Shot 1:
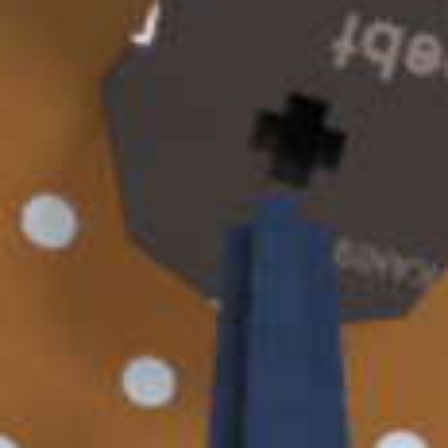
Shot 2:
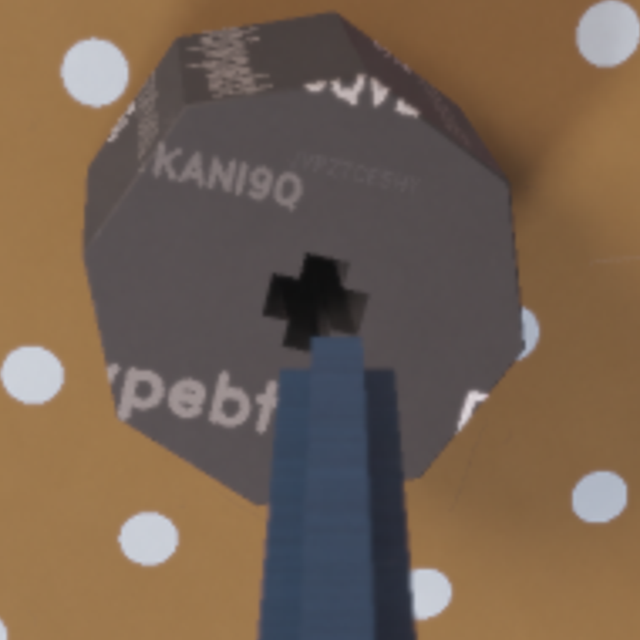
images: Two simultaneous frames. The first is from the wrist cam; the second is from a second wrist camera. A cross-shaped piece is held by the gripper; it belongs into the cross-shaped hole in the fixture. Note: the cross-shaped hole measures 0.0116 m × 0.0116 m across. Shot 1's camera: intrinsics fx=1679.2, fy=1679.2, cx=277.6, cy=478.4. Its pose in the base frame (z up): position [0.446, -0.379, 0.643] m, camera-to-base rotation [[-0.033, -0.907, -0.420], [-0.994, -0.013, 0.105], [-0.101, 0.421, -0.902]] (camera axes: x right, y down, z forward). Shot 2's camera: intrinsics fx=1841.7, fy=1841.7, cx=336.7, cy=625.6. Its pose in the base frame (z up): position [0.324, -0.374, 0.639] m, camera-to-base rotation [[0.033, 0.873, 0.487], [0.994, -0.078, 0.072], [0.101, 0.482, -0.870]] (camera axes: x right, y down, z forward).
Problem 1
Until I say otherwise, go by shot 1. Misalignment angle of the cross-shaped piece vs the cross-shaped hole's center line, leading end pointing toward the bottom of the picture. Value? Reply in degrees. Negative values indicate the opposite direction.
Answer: -2
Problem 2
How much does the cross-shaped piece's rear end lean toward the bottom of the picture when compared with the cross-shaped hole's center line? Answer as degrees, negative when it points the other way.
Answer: 2
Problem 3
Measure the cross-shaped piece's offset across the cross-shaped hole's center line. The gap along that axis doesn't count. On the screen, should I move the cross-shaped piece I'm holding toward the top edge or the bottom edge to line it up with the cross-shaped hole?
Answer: top
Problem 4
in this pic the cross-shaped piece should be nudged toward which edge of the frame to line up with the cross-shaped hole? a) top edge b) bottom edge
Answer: a
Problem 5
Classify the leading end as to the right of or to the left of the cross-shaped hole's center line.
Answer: Right
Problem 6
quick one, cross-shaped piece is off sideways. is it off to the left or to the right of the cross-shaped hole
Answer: to the right
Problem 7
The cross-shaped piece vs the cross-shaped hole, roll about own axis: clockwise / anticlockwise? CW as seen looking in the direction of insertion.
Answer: Anticlockwise
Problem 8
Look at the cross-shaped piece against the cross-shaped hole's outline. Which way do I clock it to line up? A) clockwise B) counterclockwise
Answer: A
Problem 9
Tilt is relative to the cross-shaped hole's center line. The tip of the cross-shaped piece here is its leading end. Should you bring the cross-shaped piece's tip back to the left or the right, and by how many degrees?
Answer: The right, 6°
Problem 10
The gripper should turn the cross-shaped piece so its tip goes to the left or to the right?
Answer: So the tip goes to the right.
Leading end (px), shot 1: (278, 247)
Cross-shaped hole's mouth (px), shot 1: (298, 140)
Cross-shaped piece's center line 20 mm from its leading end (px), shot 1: (278, 315)
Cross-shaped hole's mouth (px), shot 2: (315, 304)
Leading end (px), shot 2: (337, 392)
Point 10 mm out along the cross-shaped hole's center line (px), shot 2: (323, 334)
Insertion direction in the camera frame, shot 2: [-0.10, -0.48, 0.87]
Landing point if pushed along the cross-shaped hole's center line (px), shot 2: (306, 279)
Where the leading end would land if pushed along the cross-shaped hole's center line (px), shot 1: (306, 165)
